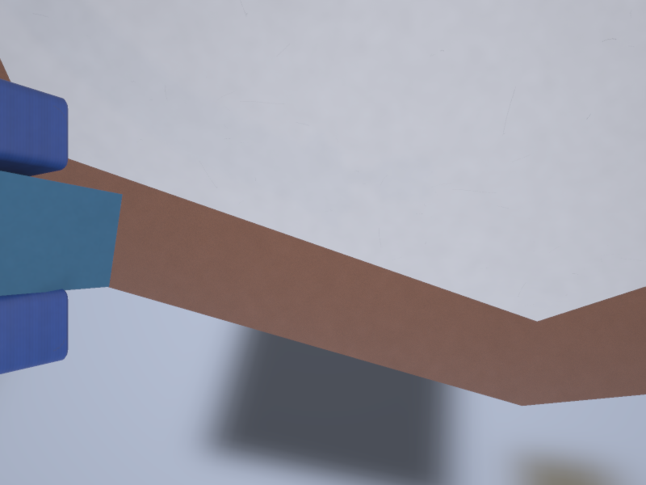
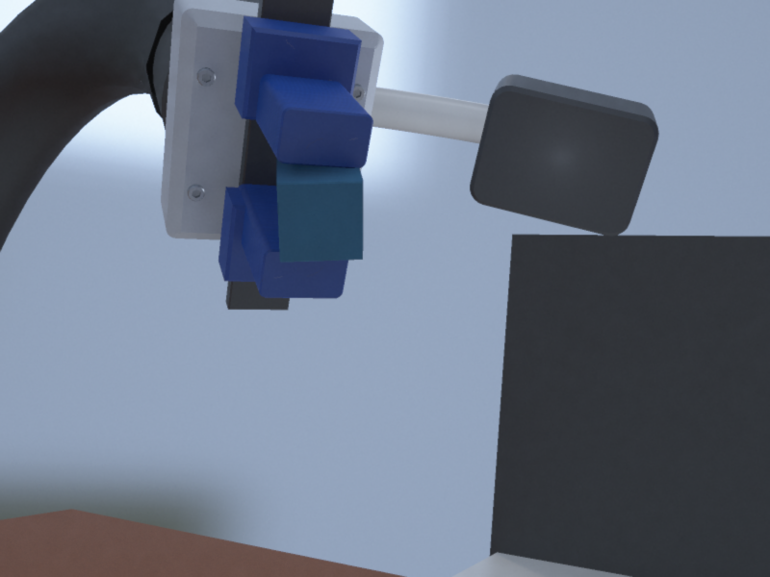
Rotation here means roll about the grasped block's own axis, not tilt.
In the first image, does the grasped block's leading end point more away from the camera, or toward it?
Away
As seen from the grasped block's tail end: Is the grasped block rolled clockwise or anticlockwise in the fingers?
Clockwise
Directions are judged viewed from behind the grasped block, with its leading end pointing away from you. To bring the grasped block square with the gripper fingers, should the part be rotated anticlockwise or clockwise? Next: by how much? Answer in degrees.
Anticlockwise, 9°
